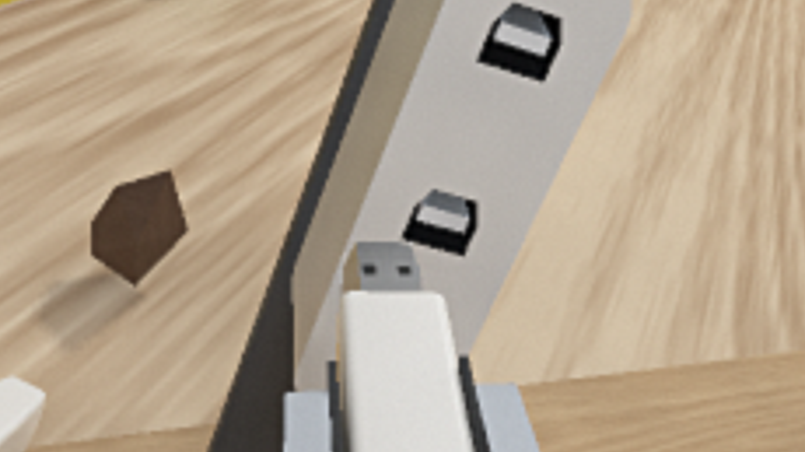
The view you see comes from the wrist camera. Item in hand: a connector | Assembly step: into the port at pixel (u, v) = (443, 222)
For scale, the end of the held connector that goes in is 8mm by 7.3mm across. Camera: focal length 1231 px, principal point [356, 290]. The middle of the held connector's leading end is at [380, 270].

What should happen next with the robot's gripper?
Twist the connector 16° clockwise, as seen from its back end. Move the connector 8.1 mm right and 10.5 mm farther from the camera. Then push it straight in.
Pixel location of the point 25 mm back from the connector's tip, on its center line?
[399, 422]
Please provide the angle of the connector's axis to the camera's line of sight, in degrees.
33°
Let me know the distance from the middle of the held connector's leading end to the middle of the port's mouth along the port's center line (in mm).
25.0 mm
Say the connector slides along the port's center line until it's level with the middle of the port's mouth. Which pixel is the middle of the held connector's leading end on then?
[367, 161]
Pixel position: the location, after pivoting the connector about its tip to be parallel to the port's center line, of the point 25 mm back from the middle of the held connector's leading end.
[399, 422]
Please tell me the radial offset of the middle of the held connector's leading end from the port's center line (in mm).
13.2 mm
